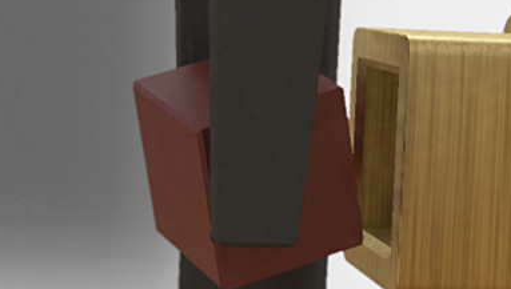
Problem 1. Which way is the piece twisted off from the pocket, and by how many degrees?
Clockwise, 14°
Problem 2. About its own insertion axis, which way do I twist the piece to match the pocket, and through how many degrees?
Counterclockwise, through 14 degrees.
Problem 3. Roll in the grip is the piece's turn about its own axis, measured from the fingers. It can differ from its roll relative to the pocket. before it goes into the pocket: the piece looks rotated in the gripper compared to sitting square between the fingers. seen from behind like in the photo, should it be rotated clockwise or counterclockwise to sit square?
counterclockwise
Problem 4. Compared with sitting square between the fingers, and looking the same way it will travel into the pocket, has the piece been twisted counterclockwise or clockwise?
clockwise
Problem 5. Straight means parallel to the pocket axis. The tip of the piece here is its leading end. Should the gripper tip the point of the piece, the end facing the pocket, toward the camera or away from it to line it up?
Toward the camera
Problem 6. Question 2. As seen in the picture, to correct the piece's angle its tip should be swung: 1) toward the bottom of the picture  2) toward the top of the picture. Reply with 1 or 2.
1
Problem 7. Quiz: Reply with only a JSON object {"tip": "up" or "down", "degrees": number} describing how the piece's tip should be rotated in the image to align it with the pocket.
{"tip": "down", "degrees": 18}
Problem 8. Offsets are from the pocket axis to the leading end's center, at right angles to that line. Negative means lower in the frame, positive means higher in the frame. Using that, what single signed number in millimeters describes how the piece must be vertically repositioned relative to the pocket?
-3 mm
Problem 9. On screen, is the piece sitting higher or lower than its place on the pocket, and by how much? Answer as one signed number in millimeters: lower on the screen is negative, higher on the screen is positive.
+3 mm
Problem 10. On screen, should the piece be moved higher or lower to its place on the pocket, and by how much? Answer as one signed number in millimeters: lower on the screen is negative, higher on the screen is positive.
-3 mm
